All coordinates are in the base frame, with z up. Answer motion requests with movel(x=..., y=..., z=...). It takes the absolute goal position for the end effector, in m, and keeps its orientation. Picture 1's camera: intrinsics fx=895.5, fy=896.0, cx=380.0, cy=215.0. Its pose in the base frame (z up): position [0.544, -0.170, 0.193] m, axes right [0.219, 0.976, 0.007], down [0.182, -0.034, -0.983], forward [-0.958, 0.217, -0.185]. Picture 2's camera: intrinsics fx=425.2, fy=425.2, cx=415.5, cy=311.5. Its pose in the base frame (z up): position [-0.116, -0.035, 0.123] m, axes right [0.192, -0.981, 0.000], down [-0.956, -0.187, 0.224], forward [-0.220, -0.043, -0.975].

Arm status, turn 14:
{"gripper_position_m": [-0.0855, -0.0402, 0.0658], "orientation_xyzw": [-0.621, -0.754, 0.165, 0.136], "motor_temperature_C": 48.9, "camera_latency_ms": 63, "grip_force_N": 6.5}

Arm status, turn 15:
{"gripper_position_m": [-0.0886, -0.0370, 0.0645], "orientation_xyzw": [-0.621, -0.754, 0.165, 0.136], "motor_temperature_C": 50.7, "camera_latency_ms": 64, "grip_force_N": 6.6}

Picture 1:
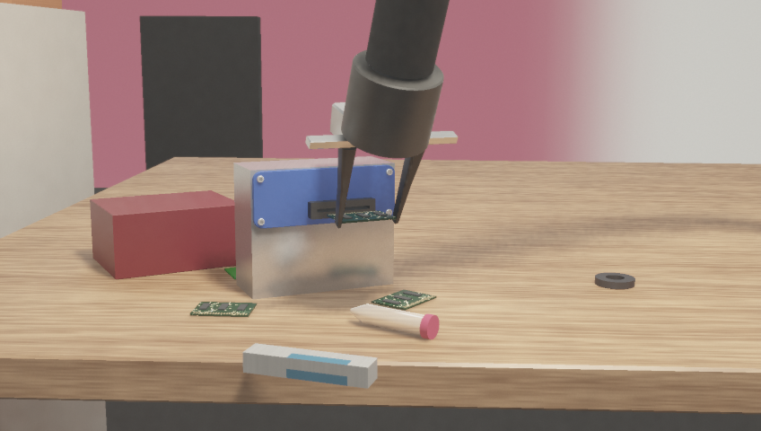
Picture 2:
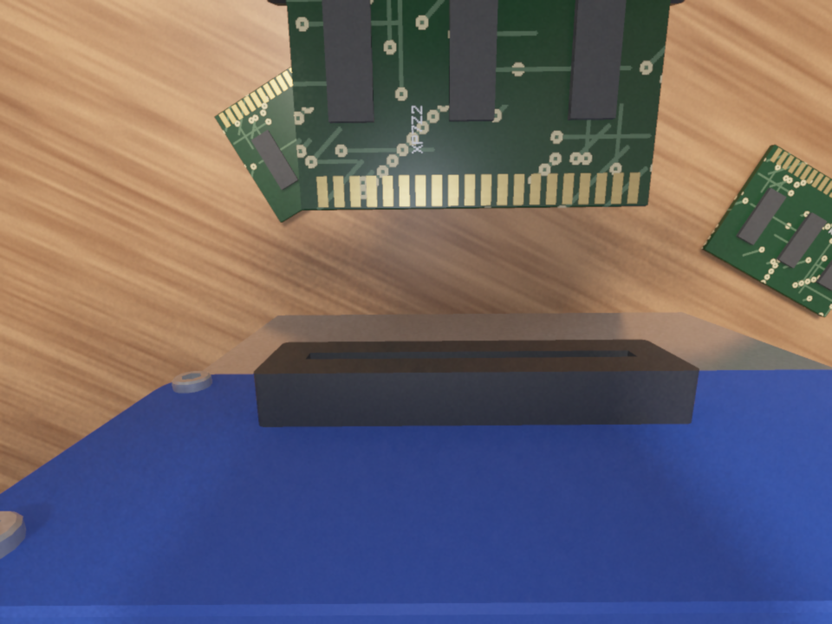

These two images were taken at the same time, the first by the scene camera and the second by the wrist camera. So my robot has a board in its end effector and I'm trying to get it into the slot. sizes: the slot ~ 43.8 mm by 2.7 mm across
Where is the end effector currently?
[-0.0886, -0.0370, 0.0645]

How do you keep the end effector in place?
movel(x=-0.0886, y=-0.0370, z=0.0645)

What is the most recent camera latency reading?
64 ms
